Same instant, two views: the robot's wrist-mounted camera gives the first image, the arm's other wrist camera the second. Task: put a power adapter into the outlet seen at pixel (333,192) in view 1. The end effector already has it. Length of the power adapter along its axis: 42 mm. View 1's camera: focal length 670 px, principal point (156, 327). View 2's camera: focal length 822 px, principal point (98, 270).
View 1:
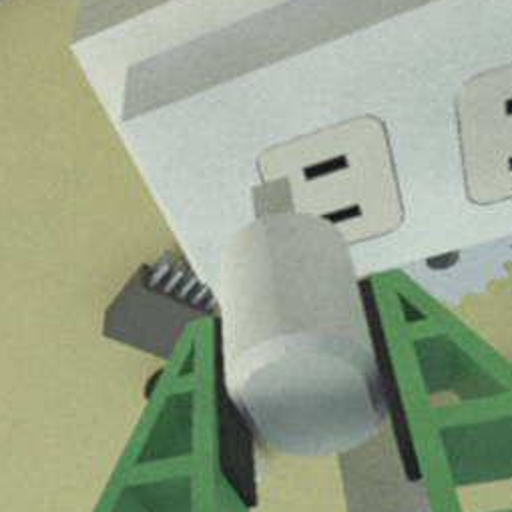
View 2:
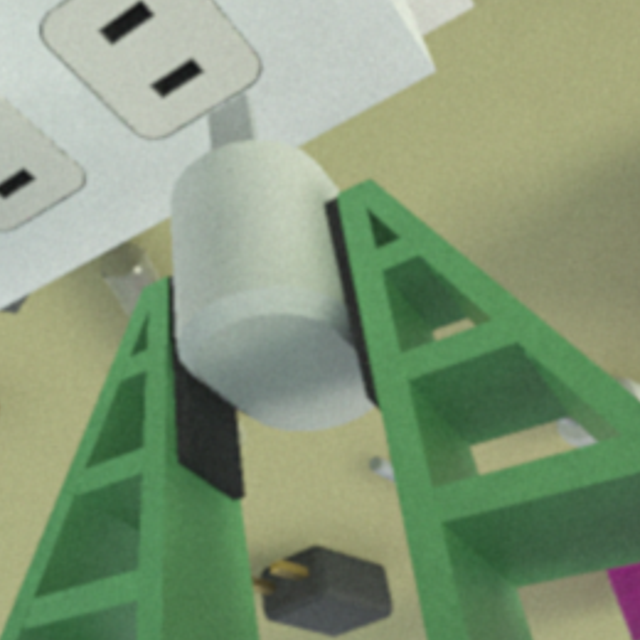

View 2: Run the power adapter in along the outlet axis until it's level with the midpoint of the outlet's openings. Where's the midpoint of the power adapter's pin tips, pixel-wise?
(243, 71)

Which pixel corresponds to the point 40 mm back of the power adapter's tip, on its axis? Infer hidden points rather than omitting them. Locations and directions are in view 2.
(289, 366)

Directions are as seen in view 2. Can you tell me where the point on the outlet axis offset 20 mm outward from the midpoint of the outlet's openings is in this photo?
(155, 136)

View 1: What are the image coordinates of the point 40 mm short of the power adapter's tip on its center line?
(309, 401)

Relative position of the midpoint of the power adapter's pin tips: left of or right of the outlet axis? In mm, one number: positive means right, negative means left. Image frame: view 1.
-10

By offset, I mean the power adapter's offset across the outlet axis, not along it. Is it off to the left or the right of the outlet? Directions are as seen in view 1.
left

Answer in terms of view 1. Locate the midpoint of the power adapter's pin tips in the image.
(280, 211)

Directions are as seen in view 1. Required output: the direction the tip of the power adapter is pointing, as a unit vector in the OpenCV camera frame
[0.02, -0.75, 0.66]

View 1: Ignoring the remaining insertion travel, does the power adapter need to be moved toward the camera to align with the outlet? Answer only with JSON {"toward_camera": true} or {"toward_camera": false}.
{"toward_camera": false}

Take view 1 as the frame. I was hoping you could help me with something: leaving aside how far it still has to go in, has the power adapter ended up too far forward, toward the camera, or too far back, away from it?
forward

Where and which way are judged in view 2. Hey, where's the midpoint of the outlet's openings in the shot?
(152, 51)

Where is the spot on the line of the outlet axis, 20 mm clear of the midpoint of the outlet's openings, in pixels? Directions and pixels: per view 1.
(350, 263)

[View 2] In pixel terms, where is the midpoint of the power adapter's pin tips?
(253, 133)

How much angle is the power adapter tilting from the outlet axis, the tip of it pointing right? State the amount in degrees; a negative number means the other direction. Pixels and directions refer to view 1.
0

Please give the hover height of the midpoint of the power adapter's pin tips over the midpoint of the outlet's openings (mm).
15 mm

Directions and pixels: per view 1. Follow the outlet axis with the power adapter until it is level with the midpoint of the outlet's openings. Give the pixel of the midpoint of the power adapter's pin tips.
(272, 160)

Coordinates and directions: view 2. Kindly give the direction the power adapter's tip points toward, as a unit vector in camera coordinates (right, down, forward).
[0.02, -0.75, 0.66]

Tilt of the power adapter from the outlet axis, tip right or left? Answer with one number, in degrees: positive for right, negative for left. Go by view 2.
0
